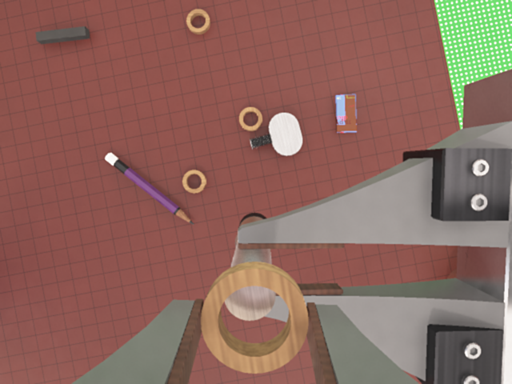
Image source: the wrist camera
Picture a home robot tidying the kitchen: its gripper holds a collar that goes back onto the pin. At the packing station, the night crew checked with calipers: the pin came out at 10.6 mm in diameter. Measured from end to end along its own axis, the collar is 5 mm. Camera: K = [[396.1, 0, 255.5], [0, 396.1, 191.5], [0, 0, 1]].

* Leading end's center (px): (254, 310)
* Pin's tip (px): (249, 295)
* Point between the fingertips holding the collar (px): (254, 313)
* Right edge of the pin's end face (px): (275, 296)
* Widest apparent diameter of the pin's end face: 52 px
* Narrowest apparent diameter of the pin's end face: 50 px
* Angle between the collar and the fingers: 8°
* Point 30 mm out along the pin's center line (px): (243, 374)
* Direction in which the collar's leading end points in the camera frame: [0.01, -0.08, 1.00]
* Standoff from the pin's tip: 6.8 mm
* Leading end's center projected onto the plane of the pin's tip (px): (255, 297)
